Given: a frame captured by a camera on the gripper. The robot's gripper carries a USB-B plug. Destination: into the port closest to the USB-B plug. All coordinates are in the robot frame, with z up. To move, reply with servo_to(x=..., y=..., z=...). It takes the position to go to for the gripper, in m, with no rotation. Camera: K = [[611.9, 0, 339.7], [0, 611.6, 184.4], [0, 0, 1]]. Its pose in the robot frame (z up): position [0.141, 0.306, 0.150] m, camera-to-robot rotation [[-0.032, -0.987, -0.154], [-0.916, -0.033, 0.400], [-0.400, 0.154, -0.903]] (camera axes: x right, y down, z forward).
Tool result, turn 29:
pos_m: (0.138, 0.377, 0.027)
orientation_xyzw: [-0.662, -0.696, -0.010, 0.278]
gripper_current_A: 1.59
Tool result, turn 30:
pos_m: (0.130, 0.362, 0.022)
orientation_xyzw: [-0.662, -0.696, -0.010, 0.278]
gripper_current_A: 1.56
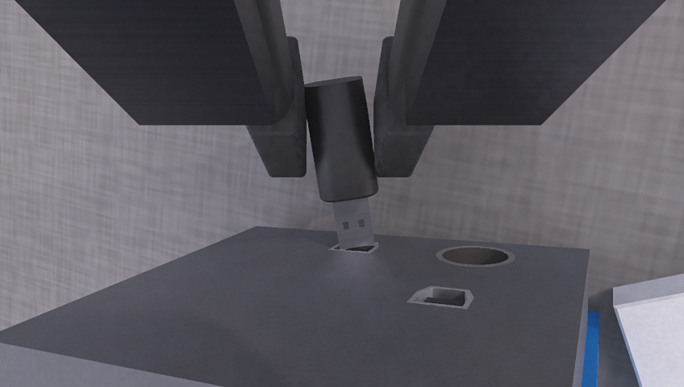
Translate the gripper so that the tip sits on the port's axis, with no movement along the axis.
servo_to(x=0.130, y=0.362, z=0.022)
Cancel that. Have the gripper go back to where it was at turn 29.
servo_to(x=0.138, y=0.377, z=0.027)
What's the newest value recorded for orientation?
[-0.662, -0.696, -0.010, 0.278]
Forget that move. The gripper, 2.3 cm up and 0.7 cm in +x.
servo_to(x=0.137, y=0.362, z=0.045)
